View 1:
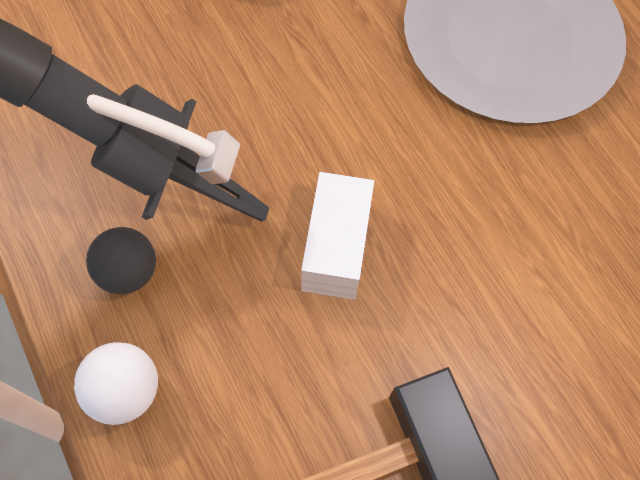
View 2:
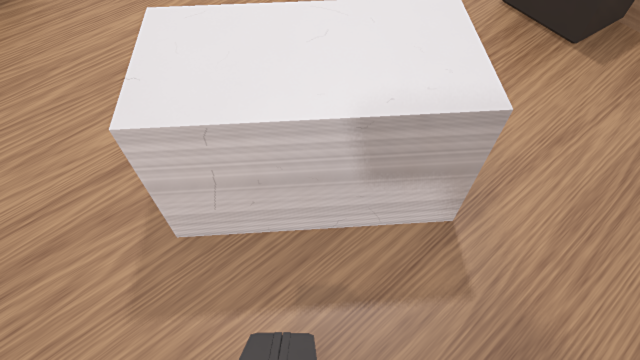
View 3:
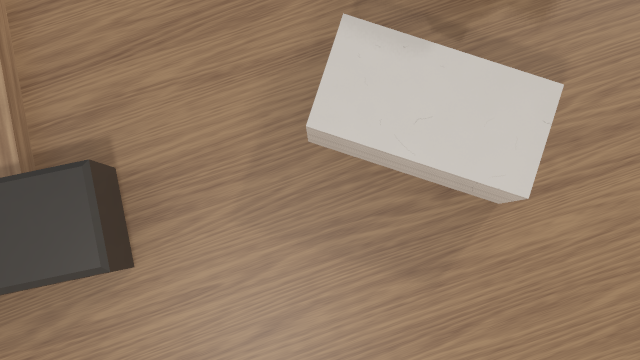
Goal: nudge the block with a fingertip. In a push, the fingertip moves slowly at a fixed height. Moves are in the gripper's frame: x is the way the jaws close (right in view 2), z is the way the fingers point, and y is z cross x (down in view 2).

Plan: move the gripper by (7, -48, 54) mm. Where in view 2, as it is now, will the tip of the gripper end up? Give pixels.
(314, 132)

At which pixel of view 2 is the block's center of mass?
(311, 122)

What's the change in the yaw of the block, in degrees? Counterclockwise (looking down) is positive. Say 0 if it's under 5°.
0
